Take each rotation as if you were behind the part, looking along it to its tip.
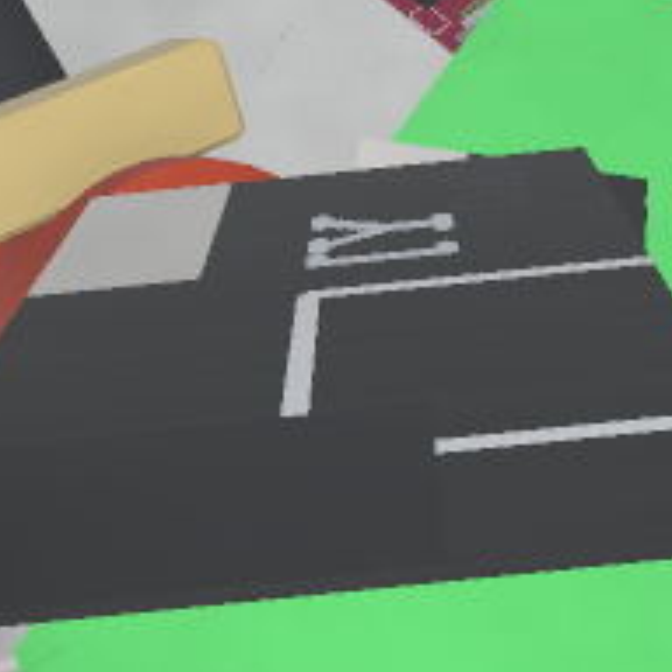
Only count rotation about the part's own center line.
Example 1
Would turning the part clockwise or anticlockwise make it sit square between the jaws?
Clockwise
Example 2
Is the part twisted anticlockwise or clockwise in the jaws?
Anticlockwise
